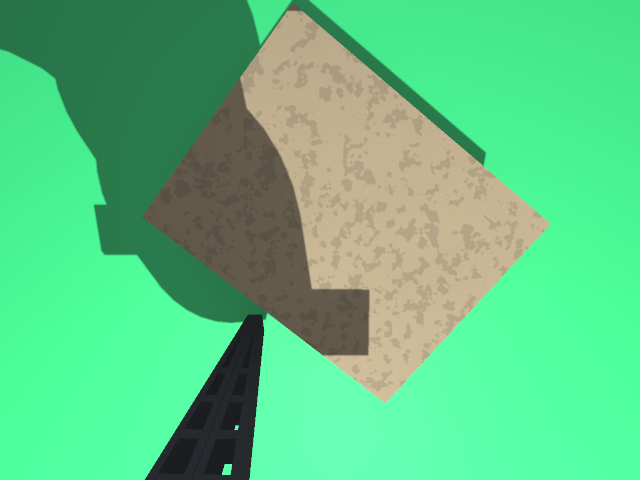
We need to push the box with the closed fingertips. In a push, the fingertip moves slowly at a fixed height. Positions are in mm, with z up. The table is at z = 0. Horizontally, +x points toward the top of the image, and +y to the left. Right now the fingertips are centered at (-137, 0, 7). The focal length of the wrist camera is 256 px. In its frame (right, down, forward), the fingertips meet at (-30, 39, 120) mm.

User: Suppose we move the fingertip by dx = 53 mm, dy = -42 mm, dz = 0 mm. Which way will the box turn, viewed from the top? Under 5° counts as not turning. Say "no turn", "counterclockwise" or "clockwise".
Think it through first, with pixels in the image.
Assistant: The push goes from (256, 322) to (346, 207).
In the image, it goes mostly up.
The center of mass is at (339, 218).
The push's line passes through the center of mass.
Pushing up, through the center of mass, slides it with almost no turn.
Answer: no turn
